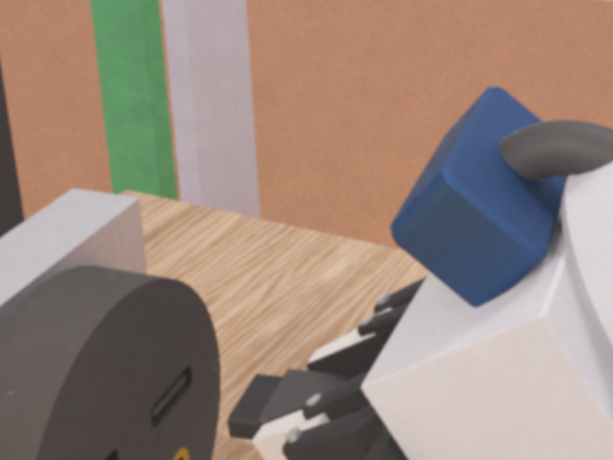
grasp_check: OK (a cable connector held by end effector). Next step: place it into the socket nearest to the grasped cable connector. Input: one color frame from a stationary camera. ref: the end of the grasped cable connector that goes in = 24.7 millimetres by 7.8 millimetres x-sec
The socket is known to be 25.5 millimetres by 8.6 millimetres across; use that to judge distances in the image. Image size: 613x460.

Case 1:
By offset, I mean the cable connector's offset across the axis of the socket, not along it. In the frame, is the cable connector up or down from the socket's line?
It's up from the line in the frame.
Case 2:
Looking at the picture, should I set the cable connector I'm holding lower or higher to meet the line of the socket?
lower
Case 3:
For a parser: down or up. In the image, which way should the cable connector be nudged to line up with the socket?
down
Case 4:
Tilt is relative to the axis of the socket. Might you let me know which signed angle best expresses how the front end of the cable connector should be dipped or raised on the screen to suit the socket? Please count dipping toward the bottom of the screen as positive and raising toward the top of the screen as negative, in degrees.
-4°
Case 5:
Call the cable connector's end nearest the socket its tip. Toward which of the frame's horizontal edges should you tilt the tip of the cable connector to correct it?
Toward the top edge
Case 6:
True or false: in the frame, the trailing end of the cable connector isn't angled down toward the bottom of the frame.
True
